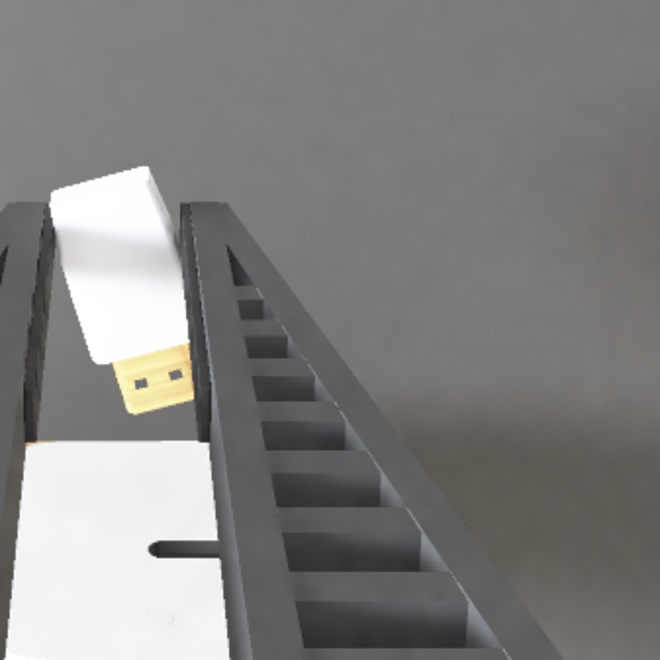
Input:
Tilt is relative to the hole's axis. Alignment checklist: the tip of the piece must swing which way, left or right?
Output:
left
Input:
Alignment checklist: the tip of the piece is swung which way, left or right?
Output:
right
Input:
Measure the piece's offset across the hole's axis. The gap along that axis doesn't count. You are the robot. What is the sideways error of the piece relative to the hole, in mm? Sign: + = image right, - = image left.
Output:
-3 mm
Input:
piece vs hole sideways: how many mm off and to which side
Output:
3 mm, left
